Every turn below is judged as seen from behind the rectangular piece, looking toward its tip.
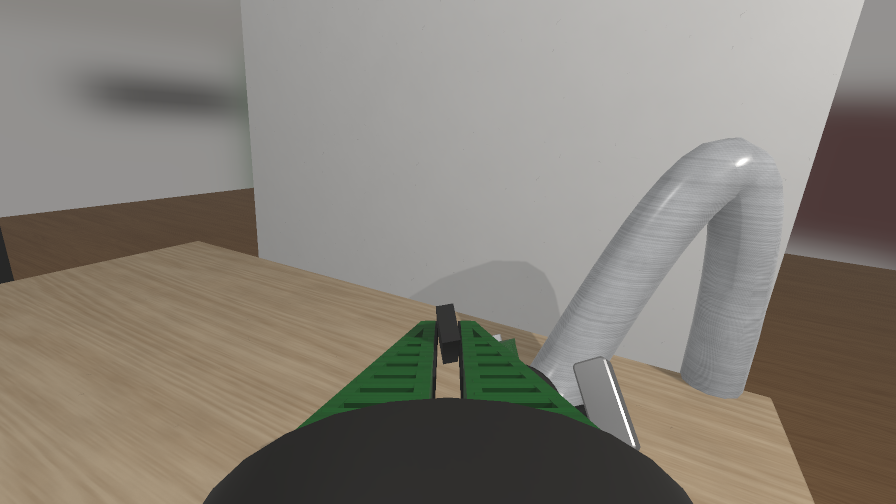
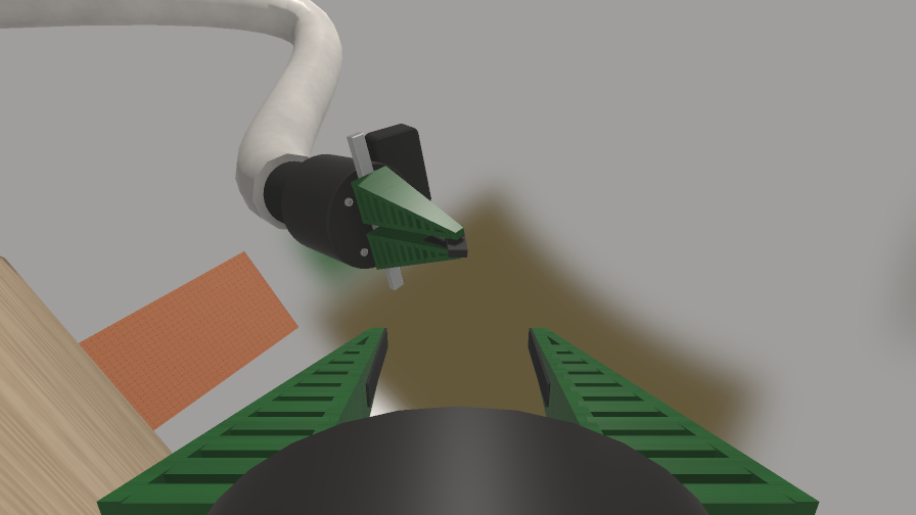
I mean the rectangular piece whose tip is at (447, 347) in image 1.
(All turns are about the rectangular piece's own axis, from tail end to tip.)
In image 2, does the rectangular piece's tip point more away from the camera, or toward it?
toward
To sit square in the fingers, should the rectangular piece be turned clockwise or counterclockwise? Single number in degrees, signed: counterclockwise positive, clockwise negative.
-10.4
